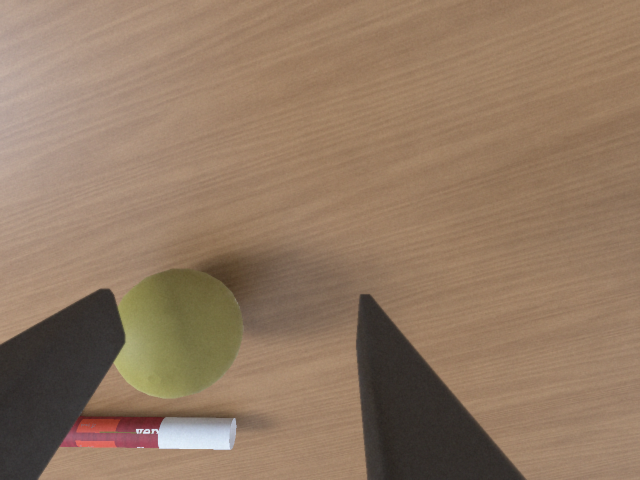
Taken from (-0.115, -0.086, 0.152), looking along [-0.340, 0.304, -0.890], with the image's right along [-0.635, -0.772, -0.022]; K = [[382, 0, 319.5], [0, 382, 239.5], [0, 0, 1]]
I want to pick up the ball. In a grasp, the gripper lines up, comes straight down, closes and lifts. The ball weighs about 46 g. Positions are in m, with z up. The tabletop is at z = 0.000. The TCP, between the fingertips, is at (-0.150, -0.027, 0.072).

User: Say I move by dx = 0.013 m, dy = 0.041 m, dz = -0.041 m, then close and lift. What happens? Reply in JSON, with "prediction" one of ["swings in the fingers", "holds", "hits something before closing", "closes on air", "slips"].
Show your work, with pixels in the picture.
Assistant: Open fingertips: (76, 280) and (241, 283)
Their height above the table: 0.031 m
Way in: clear.
The fingers overlap it by 0.012 m from their tips.
They meet a corner or a slope.
That's too steep for friction to hold.
Answer: {"prediction": "slips"}

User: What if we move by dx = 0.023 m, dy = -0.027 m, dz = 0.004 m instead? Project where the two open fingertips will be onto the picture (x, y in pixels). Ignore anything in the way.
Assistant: (102, 199) and (395, 204)

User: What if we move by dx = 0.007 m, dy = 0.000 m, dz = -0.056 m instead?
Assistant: (175, 214) and (337, 217)
